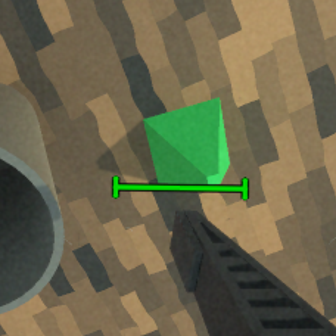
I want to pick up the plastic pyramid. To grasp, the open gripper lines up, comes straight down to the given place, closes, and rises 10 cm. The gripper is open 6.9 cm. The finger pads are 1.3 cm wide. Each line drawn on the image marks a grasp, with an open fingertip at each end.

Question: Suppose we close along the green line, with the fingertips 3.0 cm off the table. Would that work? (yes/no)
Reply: no
